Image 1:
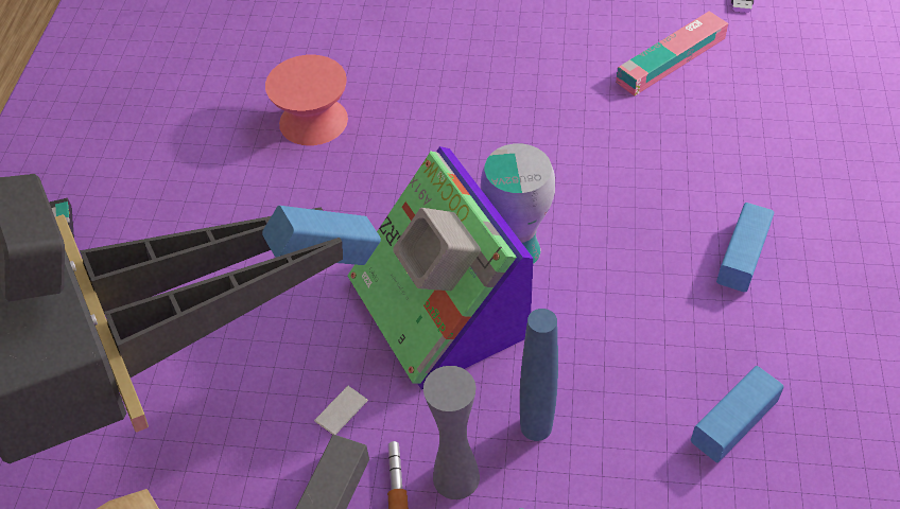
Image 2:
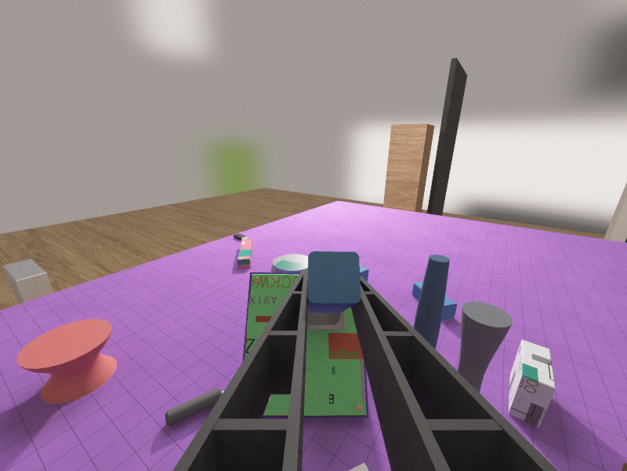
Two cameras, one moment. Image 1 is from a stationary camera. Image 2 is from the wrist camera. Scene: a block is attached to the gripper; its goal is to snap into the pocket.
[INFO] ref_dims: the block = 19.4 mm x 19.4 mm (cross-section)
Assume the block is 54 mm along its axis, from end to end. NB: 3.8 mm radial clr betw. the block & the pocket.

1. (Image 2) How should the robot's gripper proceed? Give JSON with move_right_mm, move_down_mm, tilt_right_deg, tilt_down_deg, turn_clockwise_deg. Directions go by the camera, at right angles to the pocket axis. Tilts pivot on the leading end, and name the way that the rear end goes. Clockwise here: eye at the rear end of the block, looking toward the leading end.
{"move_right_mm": -0.9, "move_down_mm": 1.4, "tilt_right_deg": 0, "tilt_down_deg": 0, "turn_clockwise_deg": 0}
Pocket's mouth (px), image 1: (419, 247)
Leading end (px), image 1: (364, 240)
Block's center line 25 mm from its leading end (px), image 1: (326, 236)
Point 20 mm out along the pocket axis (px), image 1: (392, 244)
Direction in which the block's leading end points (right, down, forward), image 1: [0.71, 0.07, 0.70]
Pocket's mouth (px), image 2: (321, 304)
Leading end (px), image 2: (325, 295)
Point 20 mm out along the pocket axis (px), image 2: (322, 301)
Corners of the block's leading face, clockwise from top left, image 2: (308, 277), (342, 278), (343, 313), (308, 312)
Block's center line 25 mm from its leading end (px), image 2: (328, 288)
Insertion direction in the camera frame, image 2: [-0.01, 0.32, 0.95]
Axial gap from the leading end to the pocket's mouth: 41 mm
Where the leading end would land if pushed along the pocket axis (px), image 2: (322, 302)
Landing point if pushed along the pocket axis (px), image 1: (421, 247)
